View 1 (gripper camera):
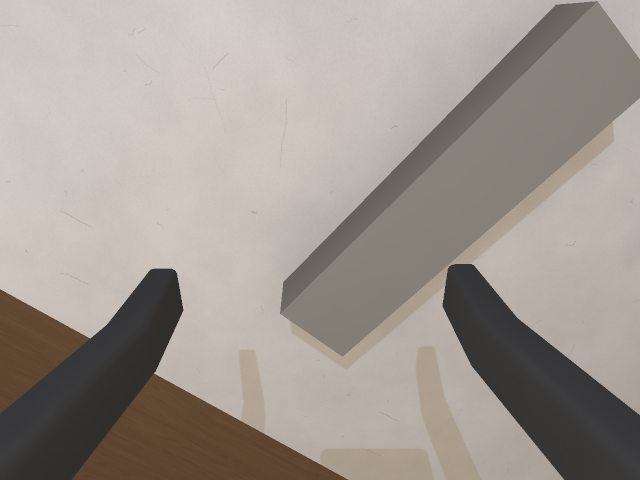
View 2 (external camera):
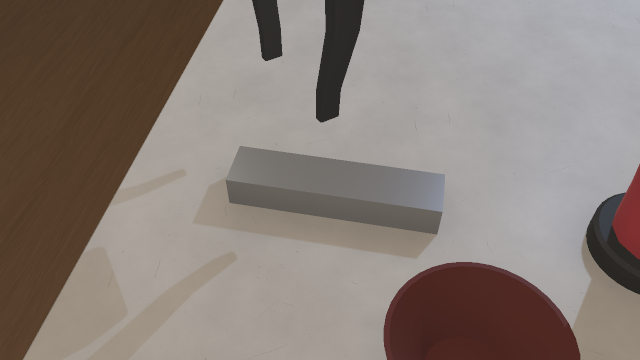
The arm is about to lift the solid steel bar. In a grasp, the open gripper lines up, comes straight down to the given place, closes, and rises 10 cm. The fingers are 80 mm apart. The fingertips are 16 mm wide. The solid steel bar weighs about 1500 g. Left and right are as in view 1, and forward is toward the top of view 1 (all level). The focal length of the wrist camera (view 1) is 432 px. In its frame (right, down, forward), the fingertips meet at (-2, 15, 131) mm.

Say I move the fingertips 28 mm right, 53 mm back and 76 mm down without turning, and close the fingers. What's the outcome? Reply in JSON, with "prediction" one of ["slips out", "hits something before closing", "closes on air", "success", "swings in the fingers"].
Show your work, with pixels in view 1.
Open fingertips: (288, 296) and (443, 294)
Their height above the table: 8 mm
Way in: a finger hits the solid steel bar at (286, 309).
Answer: {"prediction": "hits something before closing"}

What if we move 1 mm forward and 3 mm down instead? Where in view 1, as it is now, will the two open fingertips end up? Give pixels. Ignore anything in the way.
(181, 283) and (443, 279)

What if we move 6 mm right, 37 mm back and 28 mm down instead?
(227, 330) and (427, 326)

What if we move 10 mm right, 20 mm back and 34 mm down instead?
(237, 287) and (440, 283)

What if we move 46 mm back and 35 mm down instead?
(218, 339) and (407, 335)

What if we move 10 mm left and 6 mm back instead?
(150, 307) and (411, 303)

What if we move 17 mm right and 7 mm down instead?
(240, 279) and (491, 275)

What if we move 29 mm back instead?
(192, 365) and (433, 360)
